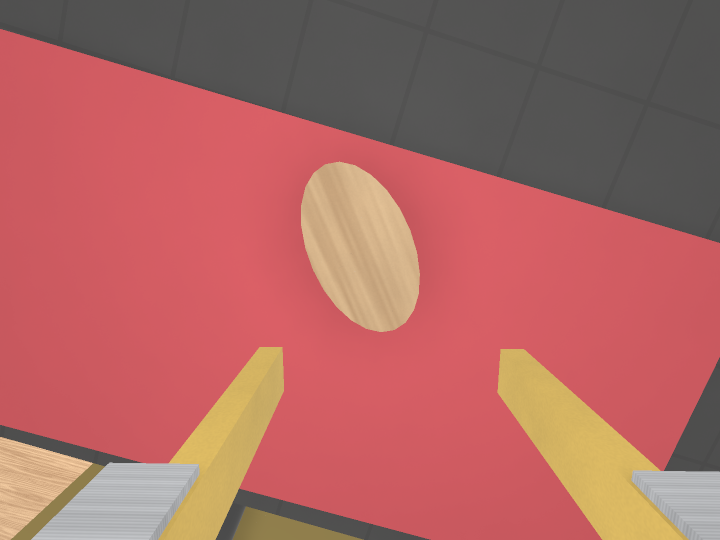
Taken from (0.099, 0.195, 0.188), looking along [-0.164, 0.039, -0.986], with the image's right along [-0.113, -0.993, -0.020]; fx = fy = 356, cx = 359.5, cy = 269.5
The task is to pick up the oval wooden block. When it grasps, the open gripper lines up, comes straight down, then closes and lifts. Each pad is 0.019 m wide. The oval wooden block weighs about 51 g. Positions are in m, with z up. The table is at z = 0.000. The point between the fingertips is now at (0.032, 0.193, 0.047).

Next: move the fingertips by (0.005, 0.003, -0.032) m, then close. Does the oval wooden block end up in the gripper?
No
